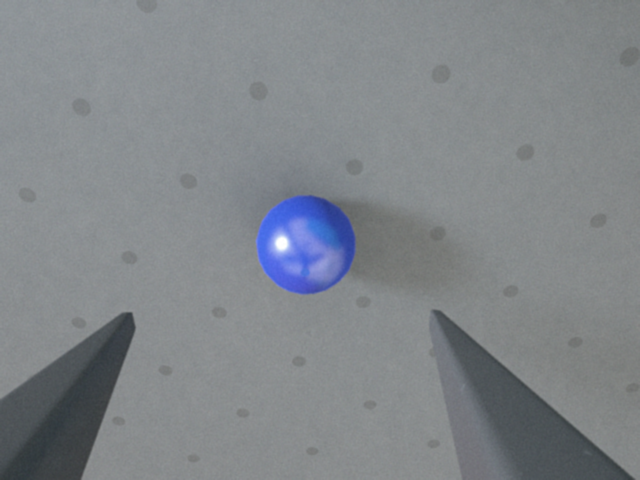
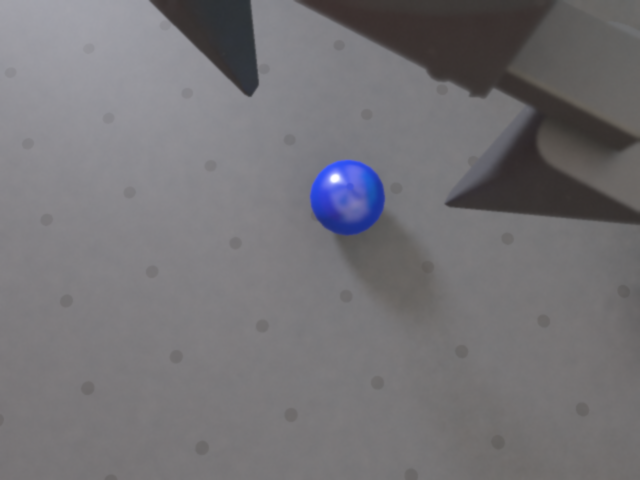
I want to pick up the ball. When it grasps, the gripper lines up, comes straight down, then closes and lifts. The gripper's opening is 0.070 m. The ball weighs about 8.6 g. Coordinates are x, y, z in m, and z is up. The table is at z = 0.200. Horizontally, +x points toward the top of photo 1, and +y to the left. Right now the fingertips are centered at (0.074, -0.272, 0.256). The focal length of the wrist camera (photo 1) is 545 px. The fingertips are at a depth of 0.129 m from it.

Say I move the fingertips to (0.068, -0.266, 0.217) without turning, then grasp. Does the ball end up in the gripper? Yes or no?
Yes
